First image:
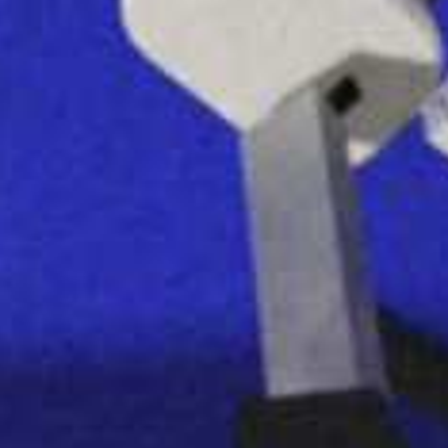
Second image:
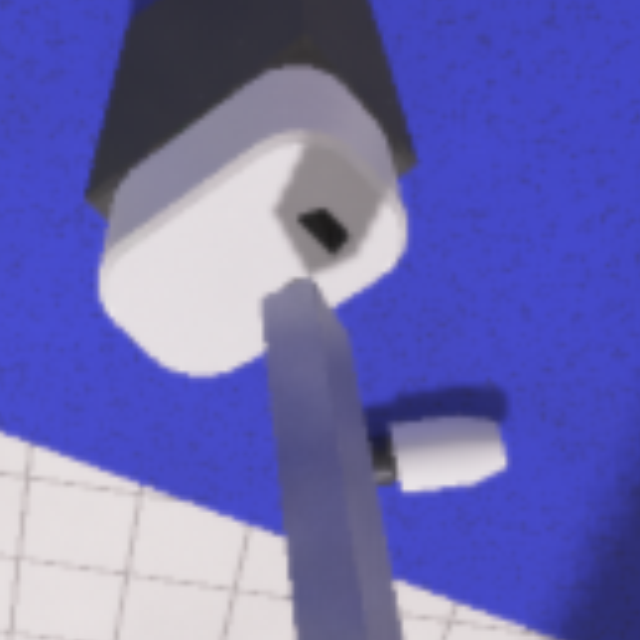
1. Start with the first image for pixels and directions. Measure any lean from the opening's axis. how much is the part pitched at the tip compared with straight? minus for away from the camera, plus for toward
+2°
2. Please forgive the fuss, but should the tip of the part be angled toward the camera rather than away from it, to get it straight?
No
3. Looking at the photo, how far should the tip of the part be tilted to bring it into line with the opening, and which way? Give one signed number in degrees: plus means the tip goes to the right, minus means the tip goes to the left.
-3°
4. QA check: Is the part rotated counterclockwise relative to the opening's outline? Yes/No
No
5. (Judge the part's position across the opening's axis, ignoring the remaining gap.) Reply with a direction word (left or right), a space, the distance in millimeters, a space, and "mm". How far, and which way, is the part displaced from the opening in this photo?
left 4.9 mm
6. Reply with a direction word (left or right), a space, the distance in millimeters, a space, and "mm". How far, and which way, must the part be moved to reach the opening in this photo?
right 4.9 mm
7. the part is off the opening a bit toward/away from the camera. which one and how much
toward, 3.4 mm
